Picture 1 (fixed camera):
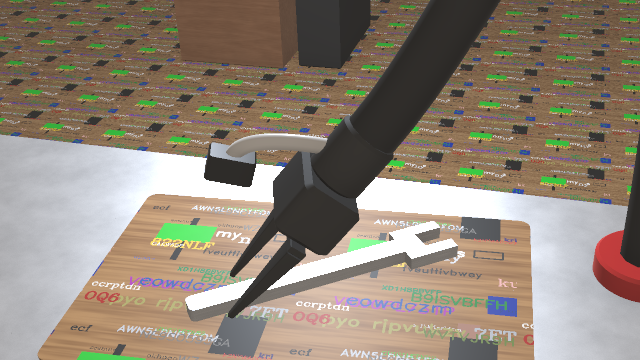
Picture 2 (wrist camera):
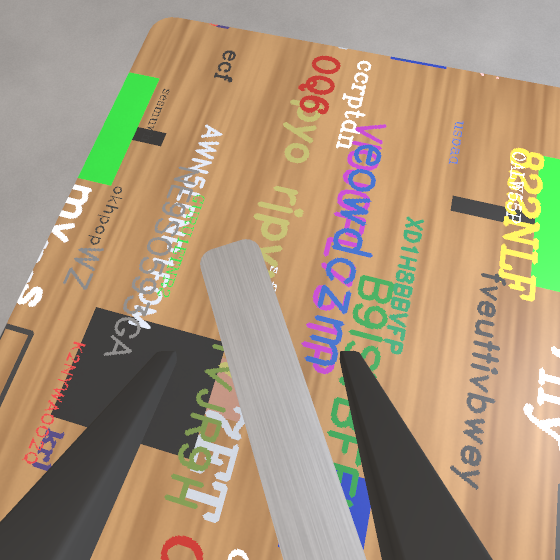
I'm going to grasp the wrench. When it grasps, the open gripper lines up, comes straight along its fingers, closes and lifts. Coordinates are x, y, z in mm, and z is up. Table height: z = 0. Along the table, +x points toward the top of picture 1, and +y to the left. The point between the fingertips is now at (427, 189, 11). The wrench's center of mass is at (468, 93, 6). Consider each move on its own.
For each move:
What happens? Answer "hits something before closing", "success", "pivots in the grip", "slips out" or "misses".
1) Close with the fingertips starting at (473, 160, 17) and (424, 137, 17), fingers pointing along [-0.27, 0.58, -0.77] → misses
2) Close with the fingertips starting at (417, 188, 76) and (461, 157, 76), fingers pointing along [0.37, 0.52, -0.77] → misses
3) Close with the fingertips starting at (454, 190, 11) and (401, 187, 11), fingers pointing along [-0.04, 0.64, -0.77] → pivots in the grip
